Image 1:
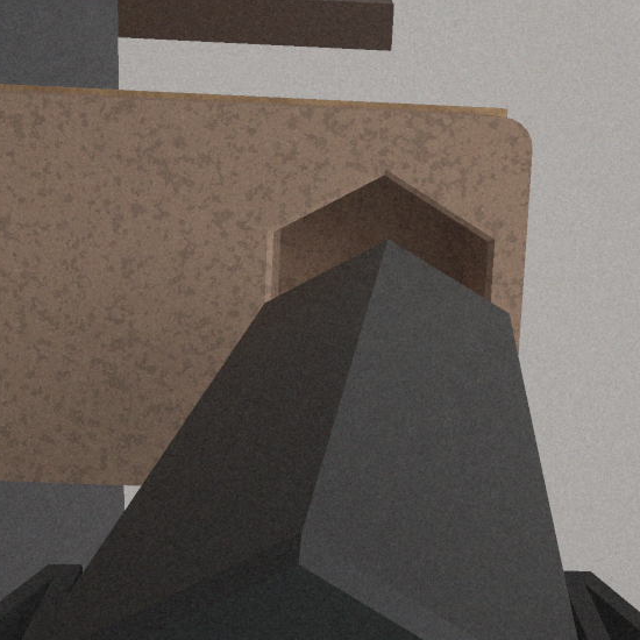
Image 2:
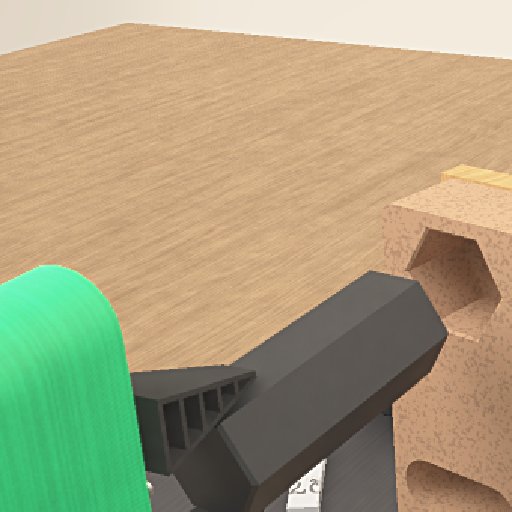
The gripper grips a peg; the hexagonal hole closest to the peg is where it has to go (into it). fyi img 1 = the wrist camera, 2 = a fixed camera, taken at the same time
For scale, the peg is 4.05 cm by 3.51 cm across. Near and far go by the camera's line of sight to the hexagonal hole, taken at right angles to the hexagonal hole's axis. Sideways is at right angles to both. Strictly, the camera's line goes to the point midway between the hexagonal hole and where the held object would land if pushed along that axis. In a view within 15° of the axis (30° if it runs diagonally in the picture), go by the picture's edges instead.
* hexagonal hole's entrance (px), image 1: [378, 299]
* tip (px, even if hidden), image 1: [384, 373]
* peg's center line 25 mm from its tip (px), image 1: [372, 436]
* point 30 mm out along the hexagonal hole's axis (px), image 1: [386, 337]
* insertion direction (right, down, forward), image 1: [-0.02, -0.13, 0.99]
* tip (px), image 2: [402, 319]
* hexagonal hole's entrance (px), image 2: [452, 284]
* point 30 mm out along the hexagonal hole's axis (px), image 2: [397, 313]
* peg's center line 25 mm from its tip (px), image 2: [356, 354]
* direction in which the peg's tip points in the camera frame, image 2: [0.55, -0.42, 0.72]
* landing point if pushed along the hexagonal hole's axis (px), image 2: [462, 288]
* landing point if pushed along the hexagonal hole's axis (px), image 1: [375, 325]
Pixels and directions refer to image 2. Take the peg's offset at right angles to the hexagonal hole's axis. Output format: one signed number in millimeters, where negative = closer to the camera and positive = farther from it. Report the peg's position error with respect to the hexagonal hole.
-3.8
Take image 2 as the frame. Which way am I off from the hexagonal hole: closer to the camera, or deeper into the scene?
Closer to the camera.
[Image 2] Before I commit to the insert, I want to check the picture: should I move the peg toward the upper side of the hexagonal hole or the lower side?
Move it toward the upper side in the picture.
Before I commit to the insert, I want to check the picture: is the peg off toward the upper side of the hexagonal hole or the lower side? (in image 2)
It's off toward the lower side in the picture.
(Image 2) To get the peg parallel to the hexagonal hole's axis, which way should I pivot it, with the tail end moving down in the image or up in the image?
up
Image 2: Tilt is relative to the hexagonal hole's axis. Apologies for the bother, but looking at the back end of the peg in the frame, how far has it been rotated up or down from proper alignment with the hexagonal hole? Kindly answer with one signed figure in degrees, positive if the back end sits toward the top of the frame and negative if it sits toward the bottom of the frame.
-7°
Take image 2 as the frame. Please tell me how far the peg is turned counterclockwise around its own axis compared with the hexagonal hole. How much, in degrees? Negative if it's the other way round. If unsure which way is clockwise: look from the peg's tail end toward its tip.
+1
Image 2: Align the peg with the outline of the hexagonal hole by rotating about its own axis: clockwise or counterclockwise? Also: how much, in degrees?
1 degree clockwise
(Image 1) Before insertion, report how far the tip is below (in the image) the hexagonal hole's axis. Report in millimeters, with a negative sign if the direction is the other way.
+4.7
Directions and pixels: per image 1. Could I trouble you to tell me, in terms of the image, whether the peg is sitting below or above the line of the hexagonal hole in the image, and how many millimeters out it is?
Below, 4.7 mm
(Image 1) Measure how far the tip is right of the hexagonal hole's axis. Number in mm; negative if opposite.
-0.5
